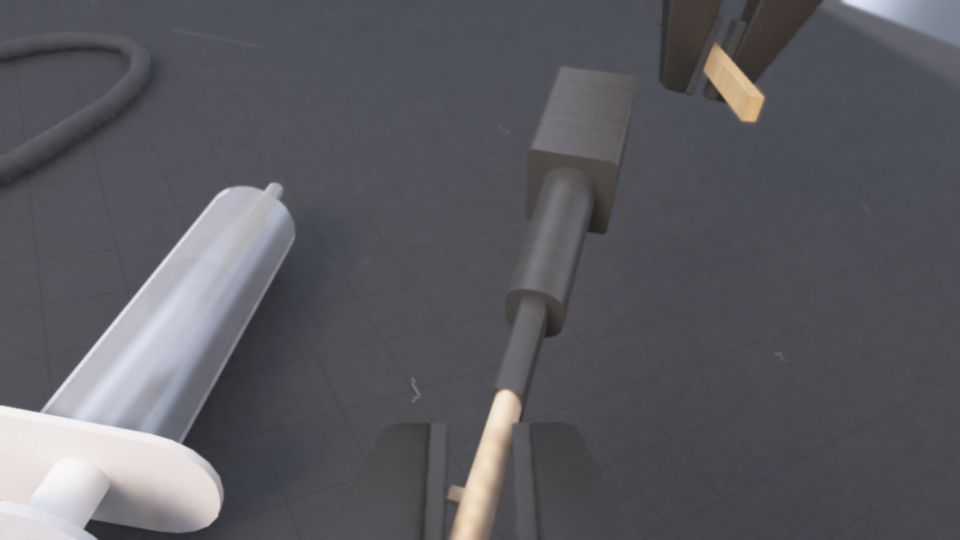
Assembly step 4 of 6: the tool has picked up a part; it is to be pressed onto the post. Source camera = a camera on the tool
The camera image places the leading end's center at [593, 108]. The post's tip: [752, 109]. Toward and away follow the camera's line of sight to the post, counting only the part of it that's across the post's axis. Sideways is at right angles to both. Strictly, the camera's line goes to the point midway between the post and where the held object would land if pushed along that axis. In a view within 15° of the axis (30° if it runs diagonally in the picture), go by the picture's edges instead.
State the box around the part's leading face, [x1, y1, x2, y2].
[553, 65, 638, 149]
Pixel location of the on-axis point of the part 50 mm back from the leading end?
[535, 311]
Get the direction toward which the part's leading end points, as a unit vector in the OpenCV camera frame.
[0.28, -0.75, 0.60]
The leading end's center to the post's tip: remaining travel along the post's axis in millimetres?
3.9 mm
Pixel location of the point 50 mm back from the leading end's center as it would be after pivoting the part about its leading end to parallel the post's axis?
[646, 263]
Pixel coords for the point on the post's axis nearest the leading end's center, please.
[759, 117]
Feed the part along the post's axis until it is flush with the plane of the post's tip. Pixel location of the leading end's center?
[590, 100]
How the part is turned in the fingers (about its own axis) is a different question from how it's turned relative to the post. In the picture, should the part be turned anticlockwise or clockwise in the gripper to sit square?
clockwise
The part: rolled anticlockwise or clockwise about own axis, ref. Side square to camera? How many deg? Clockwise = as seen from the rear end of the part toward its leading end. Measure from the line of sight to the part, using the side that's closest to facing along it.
anticlockwise, 8 degrees
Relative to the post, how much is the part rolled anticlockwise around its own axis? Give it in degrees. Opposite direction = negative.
5
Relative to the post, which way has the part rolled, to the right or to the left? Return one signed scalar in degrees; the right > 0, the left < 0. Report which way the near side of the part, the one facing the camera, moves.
-5
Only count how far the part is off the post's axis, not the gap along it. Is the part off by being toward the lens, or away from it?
Toward the lens, 20.9 mm.
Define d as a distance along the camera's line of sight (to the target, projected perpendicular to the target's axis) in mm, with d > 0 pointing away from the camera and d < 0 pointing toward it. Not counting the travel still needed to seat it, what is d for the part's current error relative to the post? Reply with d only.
-20.9
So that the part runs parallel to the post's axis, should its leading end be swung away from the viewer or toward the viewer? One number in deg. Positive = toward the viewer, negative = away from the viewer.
-1
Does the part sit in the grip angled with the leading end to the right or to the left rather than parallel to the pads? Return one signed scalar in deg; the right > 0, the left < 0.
16
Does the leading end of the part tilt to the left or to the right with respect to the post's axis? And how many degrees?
right, 21 degrees
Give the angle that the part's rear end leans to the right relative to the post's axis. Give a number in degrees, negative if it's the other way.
-21
